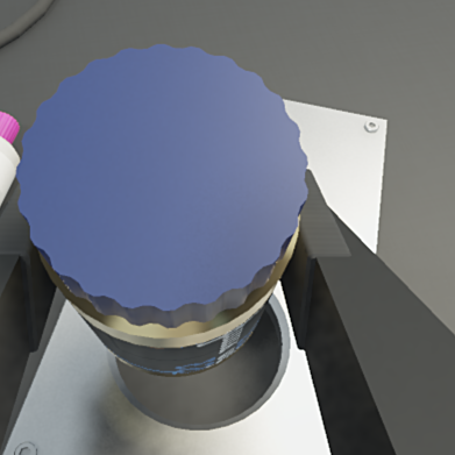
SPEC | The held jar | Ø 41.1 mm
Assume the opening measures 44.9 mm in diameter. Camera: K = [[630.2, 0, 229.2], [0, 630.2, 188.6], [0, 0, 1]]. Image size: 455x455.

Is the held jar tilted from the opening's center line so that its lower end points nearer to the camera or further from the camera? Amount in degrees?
13.9° further

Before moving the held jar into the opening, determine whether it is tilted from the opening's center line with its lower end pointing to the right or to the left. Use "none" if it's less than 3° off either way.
none

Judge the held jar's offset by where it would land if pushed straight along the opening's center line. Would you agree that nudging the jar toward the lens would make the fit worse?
No

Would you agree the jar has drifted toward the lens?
No

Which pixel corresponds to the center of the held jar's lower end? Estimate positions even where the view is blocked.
(175, 286)

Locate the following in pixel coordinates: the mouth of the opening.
(199, 335)

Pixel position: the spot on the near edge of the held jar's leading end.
(172, 368)

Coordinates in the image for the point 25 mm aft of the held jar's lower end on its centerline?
(172, 254)

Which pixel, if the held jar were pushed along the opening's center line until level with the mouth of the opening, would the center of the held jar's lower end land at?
(175, 332)

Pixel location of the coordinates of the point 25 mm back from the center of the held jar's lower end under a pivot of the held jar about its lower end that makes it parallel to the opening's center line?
(175, 226)
